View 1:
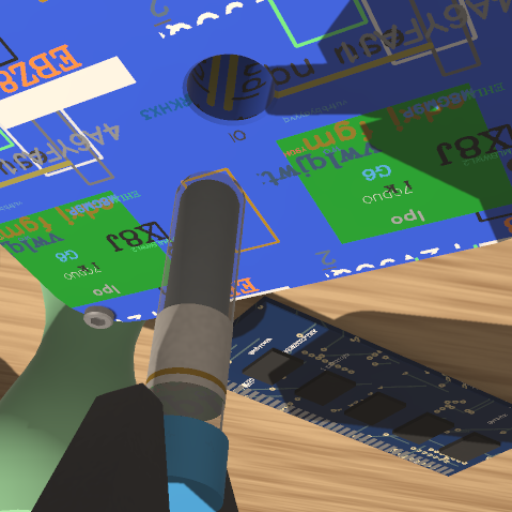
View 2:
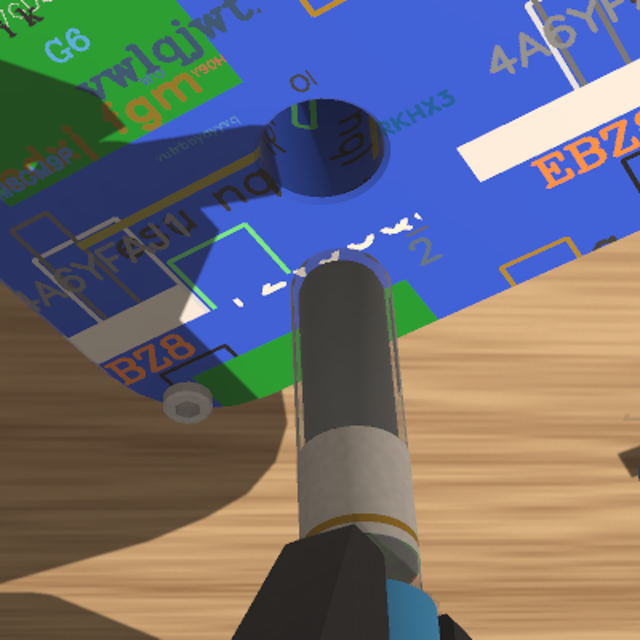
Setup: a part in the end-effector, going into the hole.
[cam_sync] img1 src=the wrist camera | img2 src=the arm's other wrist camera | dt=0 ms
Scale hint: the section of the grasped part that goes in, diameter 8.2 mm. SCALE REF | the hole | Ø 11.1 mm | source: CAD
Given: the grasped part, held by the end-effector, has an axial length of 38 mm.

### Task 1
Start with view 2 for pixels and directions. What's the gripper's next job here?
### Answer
It's lined up and straight, so push it straight in.
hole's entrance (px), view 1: (230, 91)
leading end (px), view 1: (211, 192)
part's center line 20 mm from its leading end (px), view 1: (192, 336)
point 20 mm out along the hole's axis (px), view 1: (215, 214)
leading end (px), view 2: (340, 281)
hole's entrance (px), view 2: (322, 153)
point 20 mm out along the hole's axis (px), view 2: (333, 316)
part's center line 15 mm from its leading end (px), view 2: (350, 423)
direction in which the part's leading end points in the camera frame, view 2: [-0.06, -0.77, 0.63]
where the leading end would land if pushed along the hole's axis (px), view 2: (331, 149)
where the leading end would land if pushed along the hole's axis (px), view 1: (224, 93)
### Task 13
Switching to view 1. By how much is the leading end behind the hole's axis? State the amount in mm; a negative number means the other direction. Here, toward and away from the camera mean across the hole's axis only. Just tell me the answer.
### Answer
0.4
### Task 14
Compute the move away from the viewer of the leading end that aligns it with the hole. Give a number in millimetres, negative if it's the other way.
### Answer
-0.4
